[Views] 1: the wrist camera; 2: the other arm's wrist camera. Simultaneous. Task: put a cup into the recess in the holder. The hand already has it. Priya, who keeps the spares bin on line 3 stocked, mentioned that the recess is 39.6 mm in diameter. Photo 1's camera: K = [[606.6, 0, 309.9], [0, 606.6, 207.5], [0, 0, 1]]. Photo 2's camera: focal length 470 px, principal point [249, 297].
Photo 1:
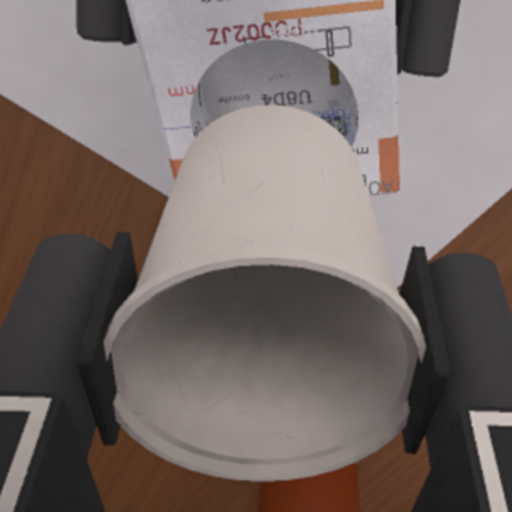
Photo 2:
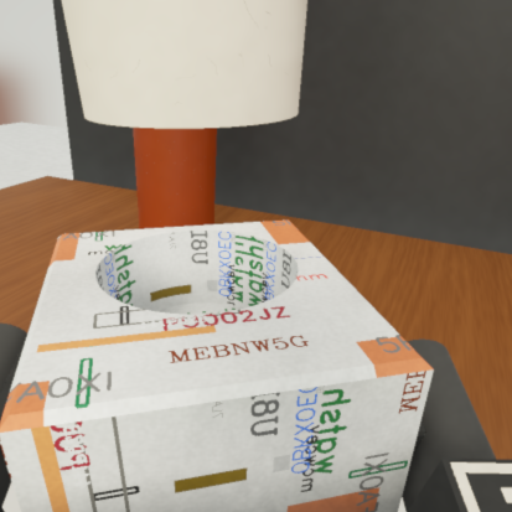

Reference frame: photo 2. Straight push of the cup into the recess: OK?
Yes. It's lined up and straight, so slide it straight in.
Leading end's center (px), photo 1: [271, 189]
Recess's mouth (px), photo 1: [274, 121]
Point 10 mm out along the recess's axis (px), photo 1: [273, 141]
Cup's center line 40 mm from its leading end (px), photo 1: [267, 336]
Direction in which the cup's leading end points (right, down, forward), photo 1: [-0.04, -0.56, 0.83]
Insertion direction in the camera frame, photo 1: [-0.02, -0.56, 0.83]
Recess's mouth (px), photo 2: [198, 264]
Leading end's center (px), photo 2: [193, 112]
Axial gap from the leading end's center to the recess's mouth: 28.2 mm
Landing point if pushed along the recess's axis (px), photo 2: [198, 262]
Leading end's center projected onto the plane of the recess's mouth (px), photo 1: [275, 125]
